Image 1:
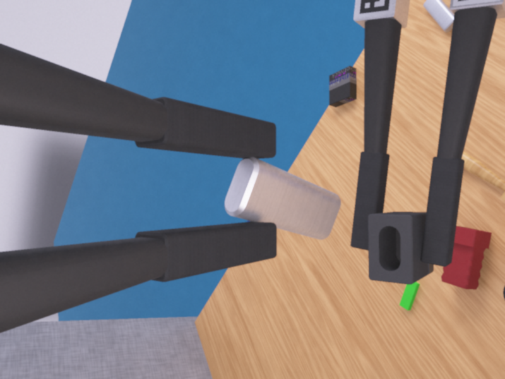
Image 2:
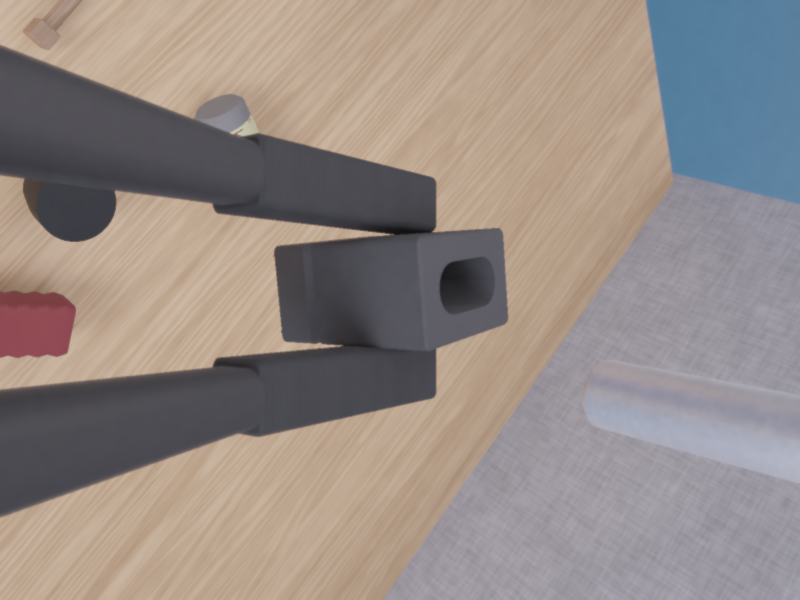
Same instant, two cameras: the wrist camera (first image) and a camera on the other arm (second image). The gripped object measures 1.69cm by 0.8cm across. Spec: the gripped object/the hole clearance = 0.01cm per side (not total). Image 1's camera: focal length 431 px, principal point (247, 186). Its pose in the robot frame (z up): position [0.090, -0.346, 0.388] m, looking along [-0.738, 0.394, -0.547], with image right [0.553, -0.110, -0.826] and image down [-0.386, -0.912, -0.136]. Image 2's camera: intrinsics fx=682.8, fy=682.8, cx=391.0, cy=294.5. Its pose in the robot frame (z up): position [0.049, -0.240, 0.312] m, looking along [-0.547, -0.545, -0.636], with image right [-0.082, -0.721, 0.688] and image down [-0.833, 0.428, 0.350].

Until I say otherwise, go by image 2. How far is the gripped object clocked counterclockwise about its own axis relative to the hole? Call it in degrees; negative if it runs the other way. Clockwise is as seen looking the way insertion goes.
-17
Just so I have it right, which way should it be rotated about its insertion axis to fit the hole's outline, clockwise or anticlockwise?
Anticlockwise
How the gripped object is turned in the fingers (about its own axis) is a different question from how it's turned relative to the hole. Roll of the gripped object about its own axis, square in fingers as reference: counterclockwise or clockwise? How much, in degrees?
clockwise, 17°
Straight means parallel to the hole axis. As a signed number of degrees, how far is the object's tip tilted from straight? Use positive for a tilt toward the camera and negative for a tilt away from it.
-12°
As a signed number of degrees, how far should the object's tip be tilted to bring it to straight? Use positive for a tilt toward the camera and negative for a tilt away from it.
+12°
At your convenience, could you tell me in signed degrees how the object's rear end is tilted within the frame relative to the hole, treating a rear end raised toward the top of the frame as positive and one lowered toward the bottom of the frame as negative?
-6°
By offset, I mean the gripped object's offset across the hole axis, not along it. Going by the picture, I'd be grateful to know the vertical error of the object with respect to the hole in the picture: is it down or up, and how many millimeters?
Down, 14 mm
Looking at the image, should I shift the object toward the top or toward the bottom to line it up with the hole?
Shift it toward the top of the image.
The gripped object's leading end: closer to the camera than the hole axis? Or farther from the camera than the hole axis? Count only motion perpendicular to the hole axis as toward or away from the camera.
closer
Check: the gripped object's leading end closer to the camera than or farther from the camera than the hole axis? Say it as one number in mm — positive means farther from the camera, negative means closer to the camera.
-10
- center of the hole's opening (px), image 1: (389, 248)
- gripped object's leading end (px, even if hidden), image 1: (327, 216)
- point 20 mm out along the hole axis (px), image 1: (370, 254)
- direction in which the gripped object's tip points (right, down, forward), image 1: [0.64, 0.23, 0.74]
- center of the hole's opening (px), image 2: (468, 284)
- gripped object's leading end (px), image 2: (616, 394)
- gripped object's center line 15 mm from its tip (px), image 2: (743, 424)
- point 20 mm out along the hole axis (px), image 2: (589, 283)
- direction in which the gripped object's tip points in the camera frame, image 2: [-0.65, -0.10, 0.76]
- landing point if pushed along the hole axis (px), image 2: (428, 377)
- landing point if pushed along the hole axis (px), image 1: (358, 213)
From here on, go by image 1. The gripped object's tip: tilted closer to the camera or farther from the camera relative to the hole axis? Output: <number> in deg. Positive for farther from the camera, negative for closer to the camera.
-1
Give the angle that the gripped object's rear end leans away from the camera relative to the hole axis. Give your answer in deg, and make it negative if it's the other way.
1
